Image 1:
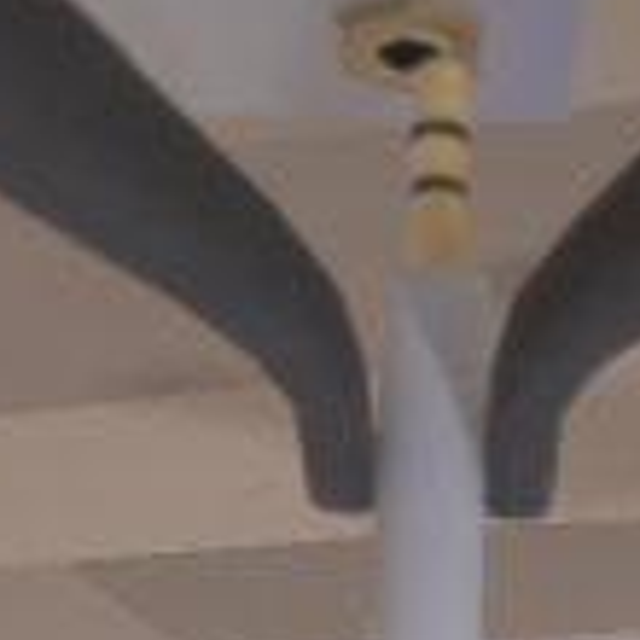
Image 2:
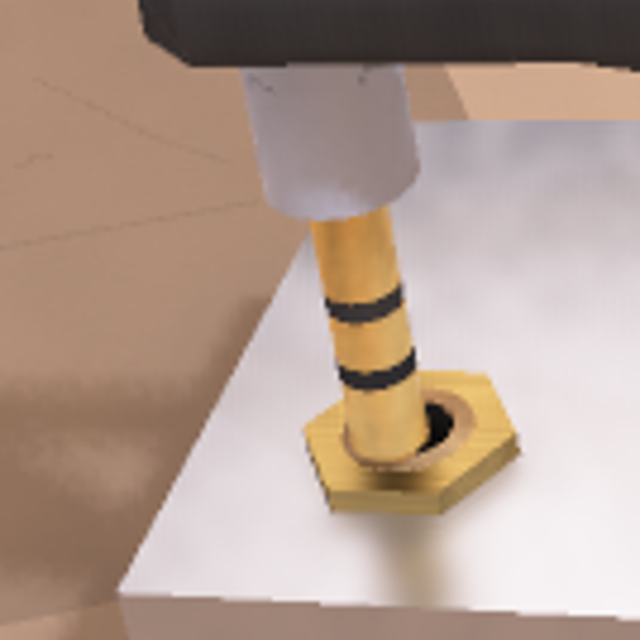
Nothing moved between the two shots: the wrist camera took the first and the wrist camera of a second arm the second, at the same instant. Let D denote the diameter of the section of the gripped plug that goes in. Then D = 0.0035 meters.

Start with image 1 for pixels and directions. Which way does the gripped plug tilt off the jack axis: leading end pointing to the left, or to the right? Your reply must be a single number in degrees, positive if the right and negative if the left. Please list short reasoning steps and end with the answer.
Leading end at [441, 66]
30 mm back along its center line: [428, 540]
If it were straight, that would be at [438, 542]
The difference has a component of 9.9 px to the left
At about 15.99 px/mm, that's 9.9 / 15.99 = 0.6 mm
Its tail end leans asin(0.6 / 30) = 1° that way, so its leading end points to the right
So: 1

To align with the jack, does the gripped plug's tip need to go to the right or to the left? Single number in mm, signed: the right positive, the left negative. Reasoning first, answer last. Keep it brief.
Leading end at [441, 66], jack at [409, 54]
Gap along the axis ≈ 0.6 mm
Pushed straight in, it lands at [441, 56]
Its miss has a component of 32.6 px to the right
Scale that way ≈ 15.95 px/mm
Offset = 32.6 / 15.95 = 2.0 mm
So: -2.0

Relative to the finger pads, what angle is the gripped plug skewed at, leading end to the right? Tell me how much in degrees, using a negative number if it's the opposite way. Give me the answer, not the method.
0

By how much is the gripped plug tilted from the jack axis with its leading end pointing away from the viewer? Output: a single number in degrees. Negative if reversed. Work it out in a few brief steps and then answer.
Leading end at [441, 66]
30 mm back along its center line: [428, 540]
If it were straight, that would be at [438, 542]
The difference has a component of 1.6 px toward the viewer
At about 4.96 px/mm, that's 1.6 / 4.96 = 0.3 mm
Its tail end leans asin(0.3 / 30) = 1° that way, so its leading end points away from the viewer
So: 1
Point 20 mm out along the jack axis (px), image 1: [406, 372]
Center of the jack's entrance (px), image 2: [408, 429]
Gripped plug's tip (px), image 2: [392, 445]
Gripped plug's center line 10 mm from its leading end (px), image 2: [356, 256]
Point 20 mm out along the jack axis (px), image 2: [329, 48]
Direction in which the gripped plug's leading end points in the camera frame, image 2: [0.15, 0.90, 0.41]
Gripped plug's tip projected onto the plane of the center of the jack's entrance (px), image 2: [394, 457]

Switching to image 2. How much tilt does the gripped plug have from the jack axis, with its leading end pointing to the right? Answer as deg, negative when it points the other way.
-1
